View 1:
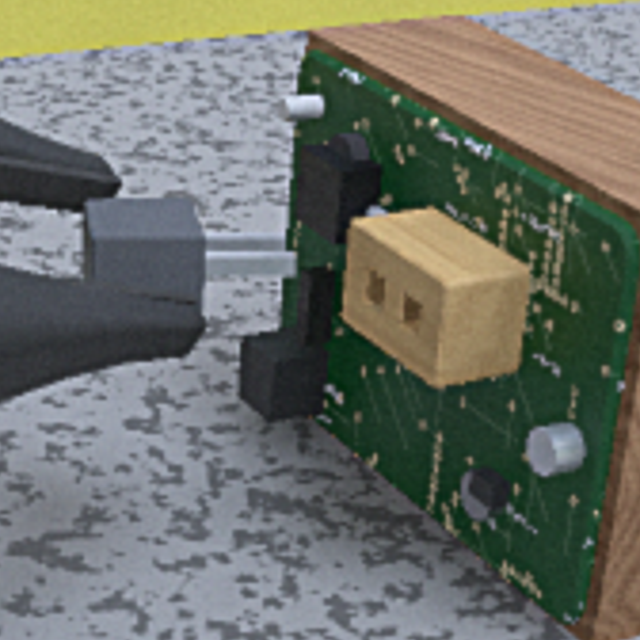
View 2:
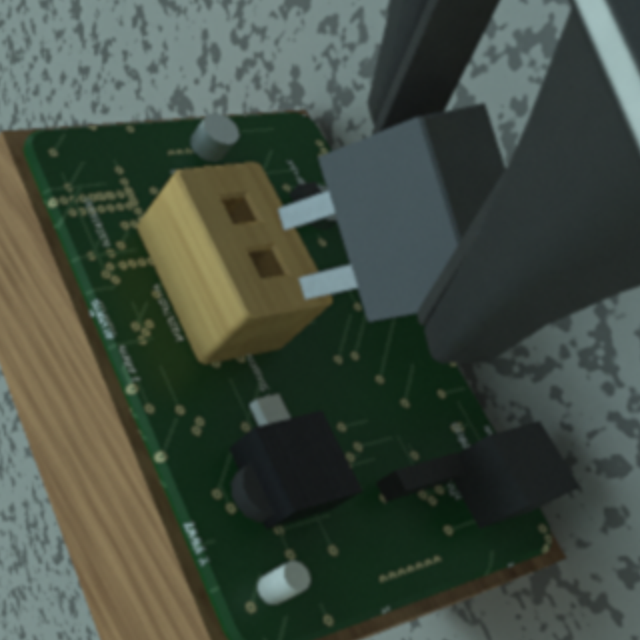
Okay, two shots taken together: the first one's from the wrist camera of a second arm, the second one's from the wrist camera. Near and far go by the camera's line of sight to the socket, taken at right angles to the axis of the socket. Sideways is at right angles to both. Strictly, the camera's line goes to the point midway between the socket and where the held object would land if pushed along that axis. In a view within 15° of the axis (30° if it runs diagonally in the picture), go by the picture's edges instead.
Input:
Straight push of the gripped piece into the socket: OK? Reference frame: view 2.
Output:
Not yet. Tilt the gripped piece's rear end 19° to the left and 11° further from the camera, pivoting on its tip. Twist it 6° clockwise, as seen from its rear end. Shift the gripped piece 5.2 mm to the left and 8.0 mm further from the camera. Then guide it straight in.

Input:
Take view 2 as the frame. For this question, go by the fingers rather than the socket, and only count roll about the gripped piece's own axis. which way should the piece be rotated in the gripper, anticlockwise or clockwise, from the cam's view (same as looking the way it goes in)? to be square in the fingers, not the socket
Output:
clockwise

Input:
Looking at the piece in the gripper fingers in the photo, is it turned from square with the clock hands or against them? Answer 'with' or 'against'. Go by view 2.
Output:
against
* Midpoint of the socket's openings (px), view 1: x=391, y=302
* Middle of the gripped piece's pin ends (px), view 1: x=288, y=254
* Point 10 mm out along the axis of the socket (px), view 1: x=320, y=314
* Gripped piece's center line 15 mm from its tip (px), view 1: x=165, y=253
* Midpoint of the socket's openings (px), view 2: x=254, y=234
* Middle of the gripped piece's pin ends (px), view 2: x=299, y=251
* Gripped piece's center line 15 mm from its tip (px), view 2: x=401, y=222
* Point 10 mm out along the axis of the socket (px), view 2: x=297, y=186
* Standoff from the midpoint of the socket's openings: 9.9 mm
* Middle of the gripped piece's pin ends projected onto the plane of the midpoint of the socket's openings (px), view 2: x=255, y=296
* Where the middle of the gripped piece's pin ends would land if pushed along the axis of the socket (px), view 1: x=357, y=243

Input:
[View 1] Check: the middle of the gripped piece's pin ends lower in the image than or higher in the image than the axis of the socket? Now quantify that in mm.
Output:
7.8 mm higher

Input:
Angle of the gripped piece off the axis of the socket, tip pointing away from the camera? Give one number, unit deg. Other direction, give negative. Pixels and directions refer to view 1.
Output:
-20
